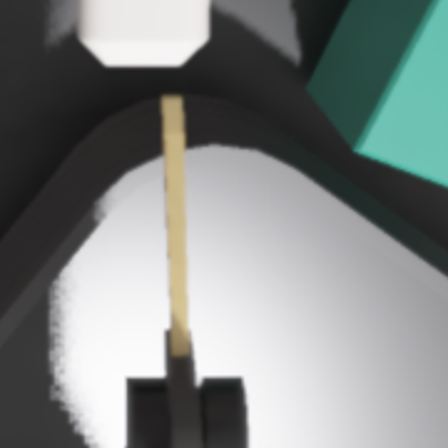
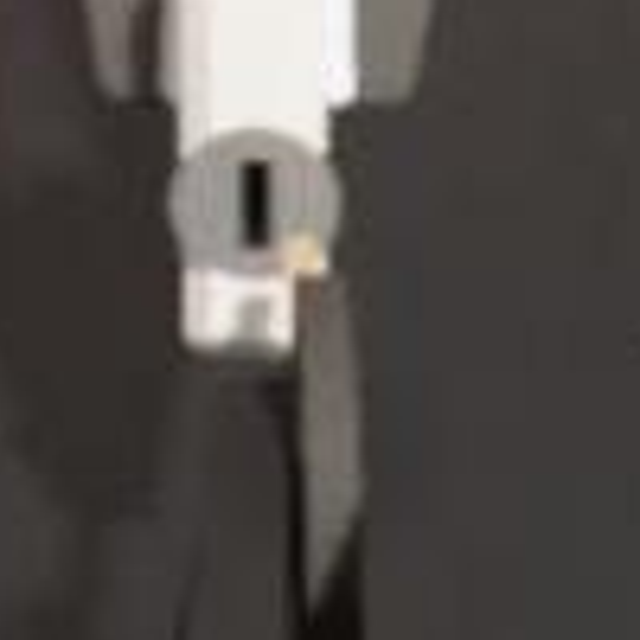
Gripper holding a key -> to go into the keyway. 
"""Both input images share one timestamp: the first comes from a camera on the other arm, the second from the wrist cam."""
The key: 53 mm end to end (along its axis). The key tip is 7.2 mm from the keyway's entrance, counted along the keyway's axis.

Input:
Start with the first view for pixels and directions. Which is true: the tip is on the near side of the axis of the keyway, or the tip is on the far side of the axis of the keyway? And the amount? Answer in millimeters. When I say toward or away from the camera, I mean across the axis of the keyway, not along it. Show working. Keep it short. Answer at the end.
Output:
The first view: tip at (171,96), keyway at (139,27)
The second view: tip at (298,266), keyway at (255,204)
Let g be the gap along the axis, d the offset away from the first view's camera, and s the offset to the right in the first view
s ≈ 3.2 mm
In the first view it looks 6.8 mm out along the axis: 0.99 g - 0.15 d = 6.8
In the second view it looks 4.3 mm out along the axis: 0.37 g + 0.92 d - 0.1 s = 4.3
Solving: g = 7.2 mm, d = 2.1 mm
Final answer: Far side, 2.1 mm

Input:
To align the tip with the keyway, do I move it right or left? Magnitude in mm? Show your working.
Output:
Tip at (171,96), keyway at (139,27)
Gap along the axis ≈ 7.2 mm
Pushed straight in, it lands at (172,23)
Its miss has a component of 33.5 px right
Scale that way ≈ 10.4 px/mm
Offset = 33.5 / 10.4 = 3.2 mm
Final answer: Left, 3.2 mm

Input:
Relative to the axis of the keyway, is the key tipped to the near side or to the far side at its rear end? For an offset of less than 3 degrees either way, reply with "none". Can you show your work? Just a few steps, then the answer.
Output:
Tip at (171,96)
30 mm back along its center line: (180,383)
If it were straight, that would be at (167,381)
The difference has a component of 1.8 px to the near side
At about 3.68 px/mm, that's 1.8 / 3.68 = 0.5 mm
Its rear end leans asin(0.5 / 30) = 1° that way, so its tip points to the far side
Final answer: none
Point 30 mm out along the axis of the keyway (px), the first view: (136,322)
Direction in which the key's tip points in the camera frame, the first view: [-0.04, -0.97, -0.25]
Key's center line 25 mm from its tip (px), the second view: (312,415)
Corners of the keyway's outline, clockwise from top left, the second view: (240,159), (270,159), (270,249), (240,249)
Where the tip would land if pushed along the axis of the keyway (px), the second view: (299,228)

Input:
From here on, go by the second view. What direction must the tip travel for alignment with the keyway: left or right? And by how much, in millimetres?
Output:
Left, 3.4 mm

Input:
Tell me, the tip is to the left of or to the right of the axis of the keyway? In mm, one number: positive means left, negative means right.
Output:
-3.4

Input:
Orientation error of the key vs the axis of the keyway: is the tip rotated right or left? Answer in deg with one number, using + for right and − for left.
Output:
-2

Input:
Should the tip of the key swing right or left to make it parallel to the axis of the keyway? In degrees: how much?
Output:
Right, 2 degrees
